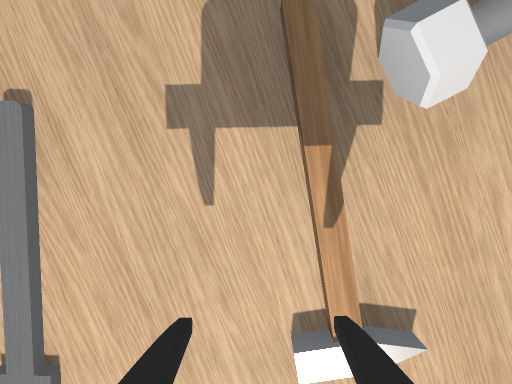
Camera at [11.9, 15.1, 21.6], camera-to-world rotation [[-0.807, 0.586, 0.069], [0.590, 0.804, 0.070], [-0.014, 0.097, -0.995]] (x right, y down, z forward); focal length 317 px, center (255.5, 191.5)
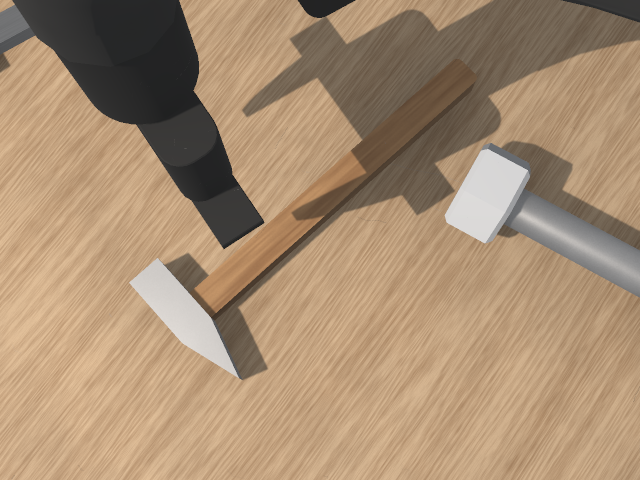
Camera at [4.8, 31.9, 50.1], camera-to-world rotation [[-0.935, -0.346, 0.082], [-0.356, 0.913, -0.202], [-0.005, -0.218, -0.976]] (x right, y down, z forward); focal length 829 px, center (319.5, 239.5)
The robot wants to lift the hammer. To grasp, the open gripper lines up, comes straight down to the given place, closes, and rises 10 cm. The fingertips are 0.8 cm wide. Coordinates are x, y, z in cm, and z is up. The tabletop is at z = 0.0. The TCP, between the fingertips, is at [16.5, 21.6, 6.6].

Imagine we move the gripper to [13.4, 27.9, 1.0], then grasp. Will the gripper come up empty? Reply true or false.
false

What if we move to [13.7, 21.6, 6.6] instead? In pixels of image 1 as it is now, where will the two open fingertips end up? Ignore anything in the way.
[238, 291] and [382, 290]

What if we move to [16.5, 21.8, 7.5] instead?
[191, 337] and [341, 336]

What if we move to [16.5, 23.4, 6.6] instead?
[213, 351] and [354, 350]

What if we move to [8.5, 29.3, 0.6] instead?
[372, 301] and [475, 300]
